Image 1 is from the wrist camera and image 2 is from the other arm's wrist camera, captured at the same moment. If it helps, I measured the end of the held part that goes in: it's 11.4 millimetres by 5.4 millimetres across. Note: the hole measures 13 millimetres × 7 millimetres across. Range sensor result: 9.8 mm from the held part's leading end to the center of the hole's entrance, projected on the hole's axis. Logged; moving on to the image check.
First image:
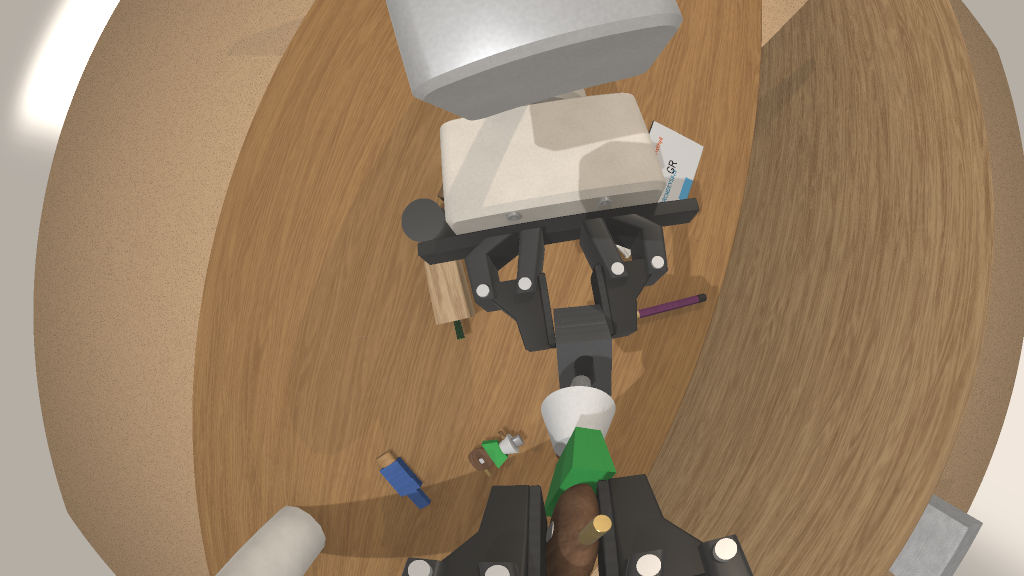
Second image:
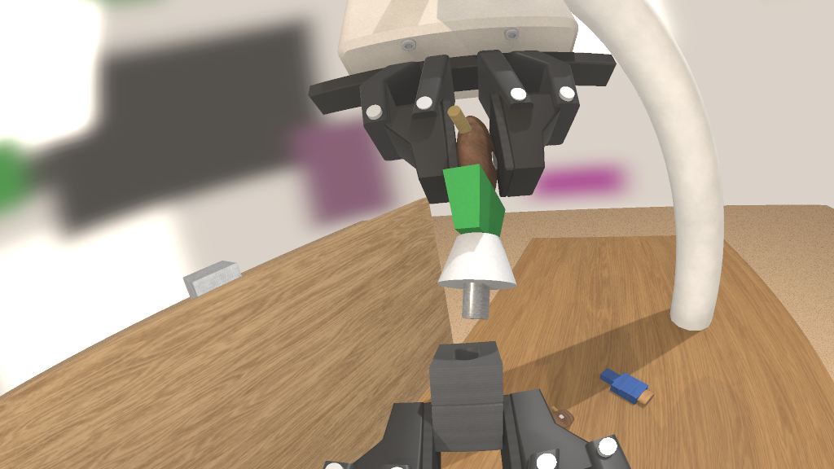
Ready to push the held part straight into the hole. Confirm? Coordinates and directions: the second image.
No. Swing the held part's tail end 6° to the left and 11° nearer to the camera, pivoting on its tip. Turn it 17° anticlockwise, as seen from its tail end. Shift the held part 3 mm to the left and 2 mm further from the camera. Then slide it straight in.
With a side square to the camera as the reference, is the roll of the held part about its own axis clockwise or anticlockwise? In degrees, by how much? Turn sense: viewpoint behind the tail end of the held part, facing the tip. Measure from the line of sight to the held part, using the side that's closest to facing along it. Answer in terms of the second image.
16° clockwise
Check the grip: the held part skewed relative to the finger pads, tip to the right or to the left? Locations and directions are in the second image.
Left
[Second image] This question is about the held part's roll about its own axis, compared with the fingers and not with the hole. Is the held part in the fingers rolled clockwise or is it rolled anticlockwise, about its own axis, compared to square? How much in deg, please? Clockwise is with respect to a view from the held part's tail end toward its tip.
16° clockwise
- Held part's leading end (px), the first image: (578, 387)
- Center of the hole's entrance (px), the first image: (585, 371)
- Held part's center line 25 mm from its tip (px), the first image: (576, 459)
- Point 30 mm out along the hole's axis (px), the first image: (596, 438)
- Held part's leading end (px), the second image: (475, 318)
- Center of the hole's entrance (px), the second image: (466, 353)
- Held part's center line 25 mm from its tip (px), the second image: (478, 227)
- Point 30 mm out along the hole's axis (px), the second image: (459, 243)
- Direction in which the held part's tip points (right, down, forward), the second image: [-0.07, 0.96, -0.28]
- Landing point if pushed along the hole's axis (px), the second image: (477, 354)
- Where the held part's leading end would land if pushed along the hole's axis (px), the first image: (576, 368)
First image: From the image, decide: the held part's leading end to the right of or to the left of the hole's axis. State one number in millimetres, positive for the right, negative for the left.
-3
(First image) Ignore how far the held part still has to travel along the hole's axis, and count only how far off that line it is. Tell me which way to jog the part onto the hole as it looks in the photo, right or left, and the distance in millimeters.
Right, 3 millimeters
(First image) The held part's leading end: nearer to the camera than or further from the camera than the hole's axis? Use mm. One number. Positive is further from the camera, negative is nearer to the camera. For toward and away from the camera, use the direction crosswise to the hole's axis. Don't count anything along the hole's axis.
-2
